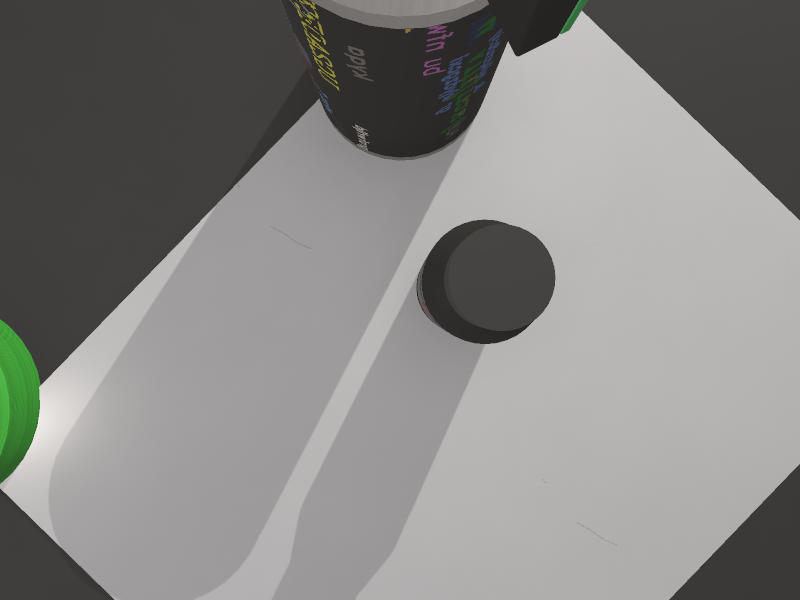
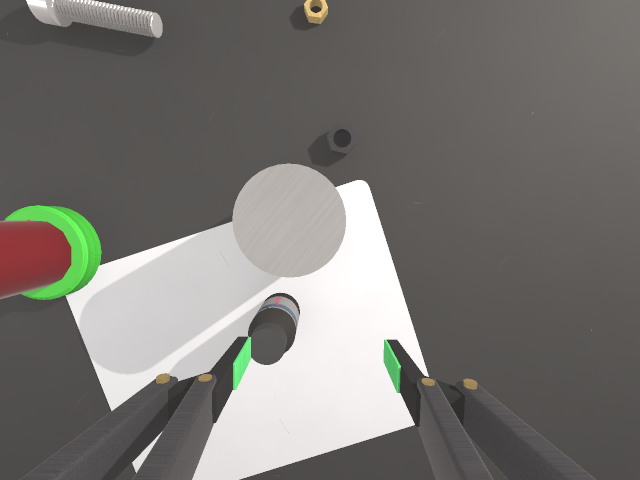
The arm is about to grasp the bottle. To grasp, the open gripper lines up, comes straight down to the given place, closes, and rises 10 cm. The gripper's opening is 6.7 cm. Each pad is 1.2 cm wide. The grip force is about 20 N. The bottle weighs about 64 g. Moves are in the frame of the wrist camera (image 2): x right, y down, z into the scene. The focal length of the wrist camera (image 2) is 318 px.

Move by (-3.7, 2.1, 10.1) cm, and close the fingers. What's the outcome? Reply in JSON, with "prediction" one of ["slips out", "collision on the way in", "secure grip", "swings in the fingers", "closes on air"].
{"prediction": "secure grip"}

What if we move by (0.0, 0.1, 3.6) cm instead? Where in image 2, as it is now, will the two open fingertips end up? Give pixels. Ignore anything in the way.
(263, 329) and (371, 331)

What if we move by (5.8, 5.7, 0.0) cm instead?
(366, 461) and (498, 463)
